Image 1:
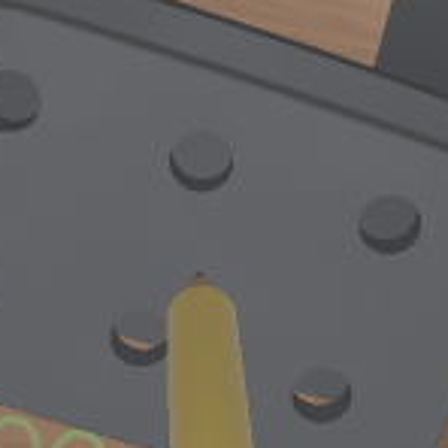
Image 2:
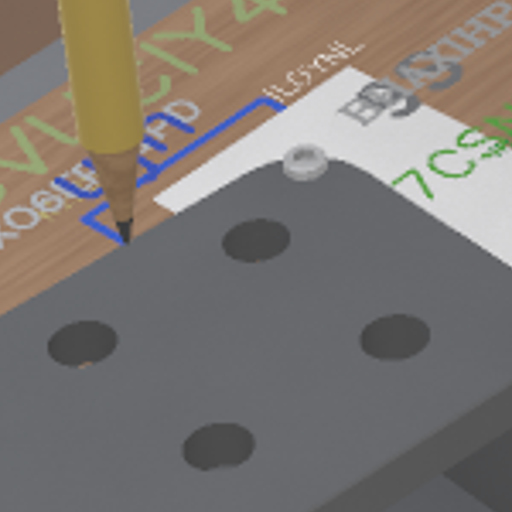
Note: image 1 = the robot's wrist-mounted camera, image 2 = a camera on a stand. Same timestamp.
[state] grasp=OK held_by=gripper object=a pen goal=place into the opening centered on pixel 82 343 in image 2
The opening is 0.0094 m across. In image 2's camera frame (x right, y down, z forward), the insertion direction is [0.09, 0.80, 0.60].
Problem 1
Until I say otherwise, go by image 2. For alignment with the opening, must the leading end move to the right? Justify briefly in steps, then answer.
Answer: Leading end at (126, 242), opening at (82, 343)
Gap along the axis ≈ 20.7 mm
Pushed straight in, it lands at (148, 364)
Its miss has a component of 61.3 px to the right
Scale that way ≈ 7.61 px/mm
Offset = 61.3 / 7.61 = 8.1 mm
Final answer: no
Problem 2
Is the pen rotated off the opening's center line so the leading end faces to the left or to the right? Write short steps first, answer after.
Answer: Leading end at (126, 242)
30 mm back along its center line: (99, 47)
If it were straight, that would be at (93, 53)
The difference has a component of 7.9 px to the right
At about 8.1 px/mm, that's 7.9 / 8.1 = 1.0 mm
Its rear end leans asin(1.0 / 30) = 2° that way, so its leading end points to the left
Final answer: left
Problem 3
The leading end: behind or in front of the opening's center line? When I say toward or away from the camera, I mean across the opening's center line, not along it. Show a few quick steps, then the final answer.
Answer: Image 2: leading end at (126, 242), opening at (82, 343)
Image 1: leading end at (198, 275), opening at (201, 161)
Let g be the gap along the axis, d the offset away from image 2's camera, and s the offset to the right in image 2
s ≈ 8.1 mm
In image 2 it looks 11.7 mm out along the axis: 0.77 g + 0.63 d - 0.01 s = 11.7
In image 1 it looks 15.5 mm out along the axis: 0.26 g - 0.71 d + 0.65 s = 15.5
Solving: g = 20.8 mm, d = -6.8 mm
Final answer: in front
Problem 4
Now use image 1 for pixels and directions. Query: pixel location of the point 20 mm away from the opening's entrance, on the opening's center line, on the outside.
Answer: (197, 199)
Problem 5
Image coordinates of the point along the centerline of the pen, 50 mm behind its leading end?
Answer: (209, 425)
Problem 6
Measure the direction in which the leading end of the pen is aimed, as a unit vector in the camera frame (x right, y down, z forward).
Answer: [-0.08, -0.49, 0.87]
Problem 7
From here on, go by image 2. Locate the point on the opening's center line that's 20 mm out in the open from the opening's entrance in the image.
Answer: (60, 226)
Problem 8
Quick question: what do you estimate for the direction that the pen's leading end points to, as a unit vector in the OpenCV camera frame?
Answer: [0.07, 0.83, 0.56]
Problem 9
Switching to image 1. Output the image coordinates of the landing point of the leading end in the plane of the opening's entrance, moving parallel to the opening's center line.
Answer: (202, 230)
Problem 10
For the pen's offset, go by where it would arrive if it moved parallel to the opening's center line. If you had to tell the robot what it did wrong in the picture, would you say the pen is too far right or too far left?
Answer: I'd say it's too far right.
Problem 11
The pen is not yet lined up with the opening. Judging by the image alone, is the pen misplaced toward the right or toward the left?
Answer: Toward the right
